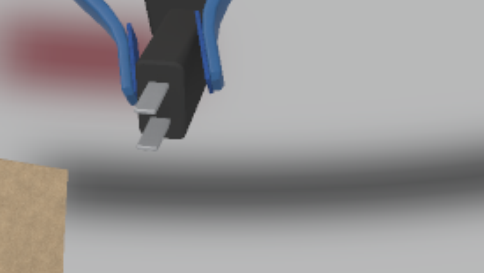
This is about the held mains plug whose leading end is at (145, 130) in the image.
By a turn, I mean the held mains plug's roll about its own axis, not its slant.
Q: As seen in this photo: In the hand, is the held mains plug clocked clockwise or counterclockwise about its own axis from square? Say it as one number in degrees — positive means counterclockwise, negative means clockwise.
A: -9
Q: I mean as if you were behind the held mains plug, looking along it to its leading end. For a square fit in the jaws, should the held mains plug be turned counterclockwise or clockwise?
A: clockwise
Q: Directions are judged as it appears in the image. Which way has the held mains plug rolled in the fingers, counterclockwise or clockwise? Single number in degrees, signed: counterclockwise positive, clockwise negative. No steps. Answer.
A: -9
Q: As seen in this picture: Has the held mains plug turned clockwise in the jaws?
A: yes
